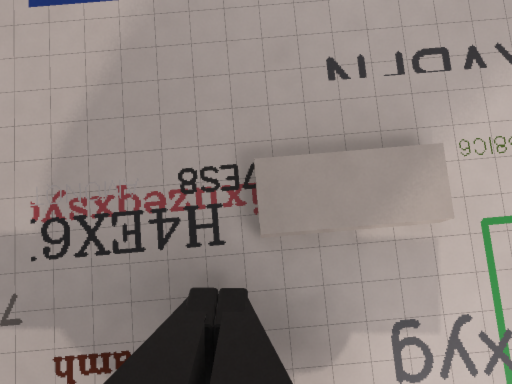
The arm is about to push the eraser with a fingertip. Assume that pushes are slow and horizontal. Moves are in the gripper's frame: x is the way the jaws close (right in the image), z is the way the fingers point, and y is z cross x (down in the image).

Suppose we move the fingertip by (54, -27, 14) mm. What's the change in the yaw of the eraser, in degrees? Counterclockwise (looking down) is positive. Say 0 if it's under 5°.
7
